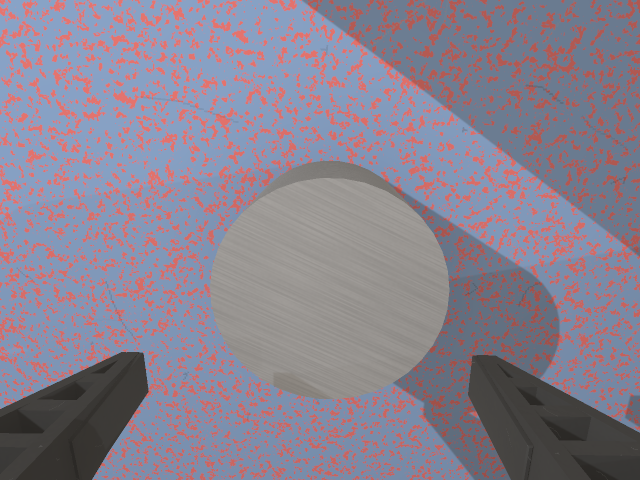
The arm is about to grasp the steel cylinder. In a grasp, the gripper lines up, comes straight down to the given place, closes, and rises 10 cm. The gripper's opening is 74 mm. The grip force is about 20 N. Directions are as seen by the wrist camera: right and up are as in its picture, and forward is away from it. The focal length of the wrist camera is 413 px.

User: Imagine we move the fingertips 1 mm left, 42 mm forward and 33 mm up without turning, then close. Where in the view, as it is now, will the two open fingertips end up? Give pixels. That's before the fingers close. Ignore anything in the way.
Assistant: (196, 231) and (420, 232)

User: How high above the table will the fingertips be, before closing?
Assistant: 25 mm

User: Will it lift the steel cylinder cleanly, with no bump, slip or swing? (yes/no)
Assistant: no
